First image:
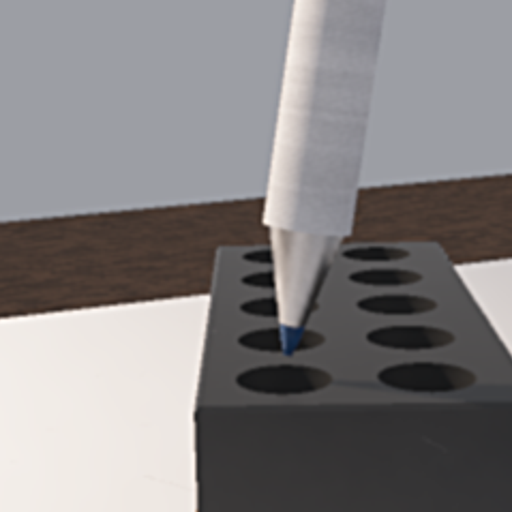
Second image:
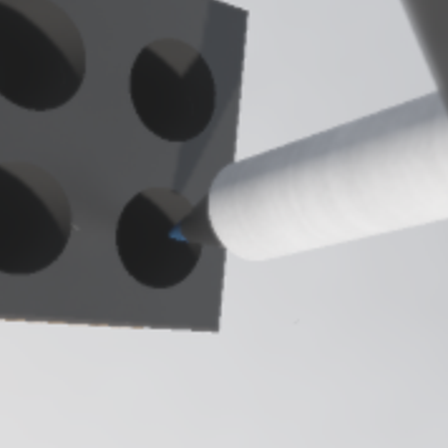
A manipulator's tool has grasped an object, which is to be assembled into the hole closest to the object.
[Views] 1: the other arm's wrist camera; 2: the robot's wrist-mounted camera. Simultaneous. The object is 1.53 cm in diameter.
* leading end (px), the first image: x=288, y=355
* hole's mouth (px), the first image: x=284, y=379
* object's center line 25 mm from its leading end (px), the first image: x=308, y=216
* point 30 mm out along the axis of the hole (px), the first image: x=280, y=212
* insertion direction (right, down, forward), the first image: [0.04, 0.98, 0.19]
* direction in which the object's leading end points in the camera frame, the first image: [-0.13, 0.98, 0.12]
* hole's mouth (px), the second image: x=160, y=238
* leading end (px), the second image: x=173, y=233
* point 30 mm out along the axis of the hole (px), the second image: x=275, y=243
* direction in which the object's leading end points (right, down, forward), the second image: [-0.71, 0.08, 0.70]
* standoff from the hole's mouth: 4.2 mm
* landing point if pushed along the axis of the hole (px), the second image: x=159, y=232
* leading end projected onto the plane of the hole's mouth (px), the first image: x=288, y=378

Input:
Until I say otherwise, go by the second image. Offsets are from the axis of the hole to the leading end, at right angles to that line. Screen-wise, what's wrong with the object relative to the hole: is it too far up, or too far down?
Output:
It's too far up on the screen.

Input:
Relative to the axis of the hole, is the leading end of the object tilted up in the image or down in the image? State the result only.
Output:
down

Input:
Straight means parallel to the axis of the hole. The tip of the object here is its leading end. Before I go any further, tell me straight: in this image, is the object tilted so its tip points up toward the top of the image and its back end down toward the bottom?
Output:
No

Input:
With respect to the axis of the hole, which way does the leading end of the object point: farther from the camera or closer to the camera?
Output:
farther

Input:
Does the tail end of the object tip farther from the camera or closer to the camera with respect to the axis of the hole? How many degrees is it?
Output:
4° closer

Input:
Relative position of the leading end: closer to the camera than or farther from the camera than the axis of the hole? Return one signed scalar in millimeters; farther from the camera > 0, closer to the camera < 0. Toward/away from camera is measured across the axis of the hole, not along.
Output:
-0.4

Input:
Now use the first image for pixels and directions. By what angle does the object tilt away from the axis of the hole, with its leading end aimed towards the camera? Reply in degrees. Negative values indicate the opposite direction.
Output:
5

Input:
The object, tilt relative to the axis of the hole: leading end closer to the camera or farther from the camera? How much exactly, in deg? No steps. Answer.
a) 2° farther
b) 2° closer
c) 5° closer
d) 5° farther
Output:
c
